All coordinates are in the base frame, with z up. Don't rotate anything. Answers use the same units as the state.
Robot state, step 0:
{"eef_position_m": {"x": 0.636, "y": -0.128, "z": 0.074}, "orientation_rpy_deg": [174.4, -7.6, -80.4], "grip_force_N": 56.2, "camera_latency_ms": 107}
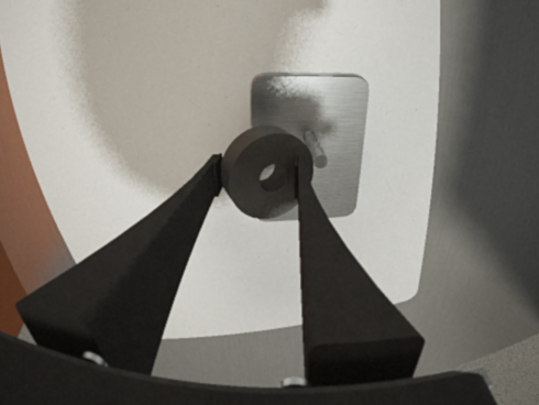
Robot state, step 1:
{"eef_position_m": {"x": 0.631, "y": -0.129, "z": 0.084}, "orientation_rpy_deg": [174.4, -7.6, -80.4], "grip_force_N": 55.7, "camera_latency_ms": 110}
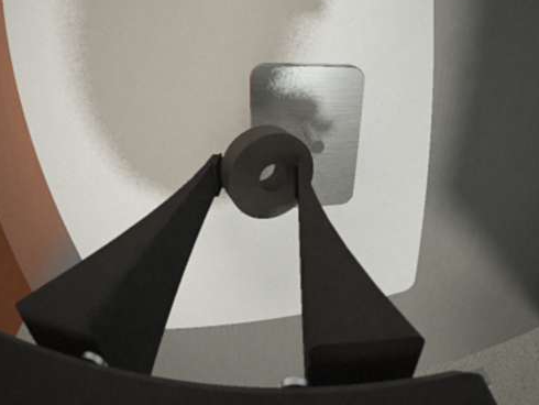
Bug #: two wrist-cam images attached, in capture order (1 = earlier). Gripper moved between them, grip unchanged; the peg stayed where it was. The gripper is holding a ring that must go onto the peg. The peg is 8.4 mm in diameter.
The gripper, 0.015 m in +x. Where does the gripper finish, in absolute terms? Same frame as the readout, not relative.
{"x": 0.646, "y": -0.129, "z": 0.084}

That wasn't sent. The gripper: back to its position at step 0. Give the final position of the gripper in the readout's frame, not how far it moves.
{"x": 0.636, "y": -0.128, "z": 0.074}
